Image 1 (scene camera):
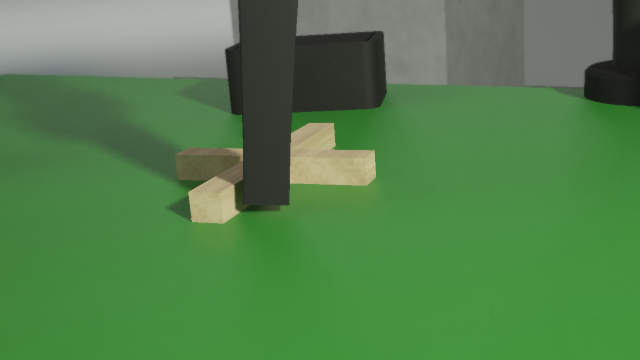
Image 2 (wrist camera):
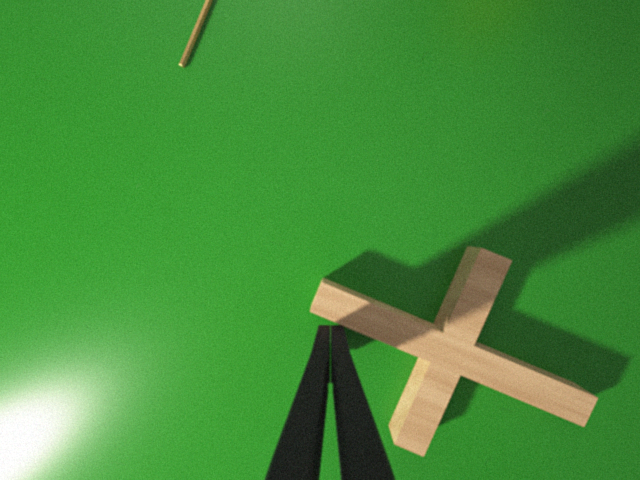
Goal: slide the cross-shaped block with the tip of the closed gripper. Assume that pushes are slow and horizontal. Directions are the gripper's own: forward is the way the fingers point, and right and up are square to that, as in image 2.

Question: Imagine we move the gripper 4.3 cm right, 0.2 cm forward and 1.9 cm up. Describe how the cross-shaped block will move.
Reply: It slides, and turns clockwise by about 25° (seen from above).

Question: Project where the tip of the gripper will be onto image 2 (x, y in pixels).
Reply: [413, 308]

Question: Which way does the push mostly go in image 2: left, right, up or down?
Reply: right

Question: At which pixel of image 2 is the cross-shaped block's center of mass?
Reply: [446, 348]

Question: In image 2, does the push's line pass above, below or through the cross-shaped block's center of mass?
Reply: Above it
